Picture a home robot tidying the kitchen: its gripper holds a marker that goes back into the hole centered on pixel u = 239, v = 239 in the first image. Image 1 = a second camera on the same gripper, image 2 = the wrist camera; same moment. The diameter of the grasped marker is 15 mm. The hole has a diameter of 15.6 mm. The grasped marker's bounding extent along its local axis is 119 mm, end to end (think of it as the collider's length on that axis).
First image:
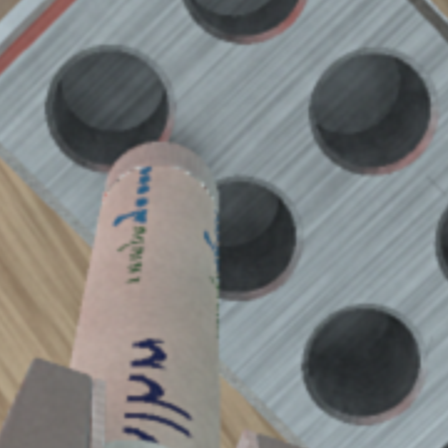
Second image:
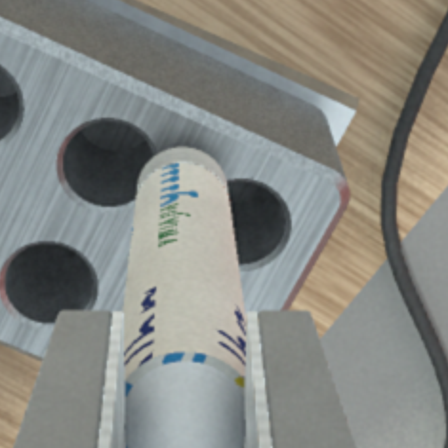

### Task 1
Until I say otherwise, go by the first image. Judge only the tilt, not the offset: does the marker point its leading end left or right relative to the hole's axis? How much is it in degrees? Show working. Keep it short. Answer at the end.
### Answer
Leading end at (160, 194)
50 mm back along its center line: (147, 339)
If it were straight, that would be at (168, 290)
The difference has a component of 21.0 px left
At about 9.57 px/mm, that's 21.0 / 9.57 = 2.2 mm
Its tail end leans asin(2.2 / 50) = 3° that way, so its leading end points right
So: Right, 3°
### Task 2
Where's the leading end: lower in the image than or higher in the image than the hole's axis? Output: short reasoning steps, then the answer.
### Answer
Leading end at (160, 194), hole at (239, 239)
Gap along the axis ≈ 3.2 mm
Pushed straight in, it lands at (160, 189)
Its miss has a component of 49.9 px toward the top of the picture
Scale that way ≈ 7.25 px/mm
Offset = 49.9 / 7.25 = 6.9 mm
So: Higher
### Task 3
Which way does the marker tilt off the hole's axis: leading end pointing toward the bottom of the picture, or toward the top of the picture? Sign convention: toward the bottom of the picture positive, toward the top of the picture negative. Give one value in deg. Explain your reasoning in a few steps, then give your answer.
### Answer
Leading end at (160, 194)
50 mm back along its center line: (147, 339)
If it were straight, that would be at (168, 290)
The difference has a component of 49.5 px toward the bottom of the picture
At about 9.25 px/mm, that's 49.5 / 9.25 = 5.4 mm
Its tail end leans asin(5.4 / 50) = 6° that way, so its leading end points toward the top of the picture
So: -6
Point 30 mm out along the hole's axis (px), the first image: (255, 296)
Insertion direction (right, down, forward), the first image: [-0.01, -0.19, 0.98]
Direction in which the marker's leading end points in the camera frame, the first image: [0.03, -0.29, 0.96]
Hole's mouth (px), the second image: (108, 166)
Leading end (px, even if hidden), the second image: (182, 189)
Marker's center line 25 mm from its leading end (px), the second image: (182, 233)
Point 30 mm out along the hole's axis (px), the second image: (97, 239)
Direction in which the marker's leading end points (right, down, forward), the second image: [-0.01, -0.23, 0.97]
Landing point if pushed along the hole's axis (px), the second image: (182, 182)
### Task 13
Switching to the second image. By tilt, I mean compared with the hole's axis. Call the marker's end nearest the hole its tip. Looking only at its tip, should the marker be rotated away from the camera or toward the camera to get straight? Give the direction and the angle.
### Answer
Toward the camera, 7°
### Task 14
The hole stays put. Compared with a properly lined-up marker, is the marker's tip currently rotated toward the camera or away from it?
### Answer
The tip is rotated 7° away from the camera.
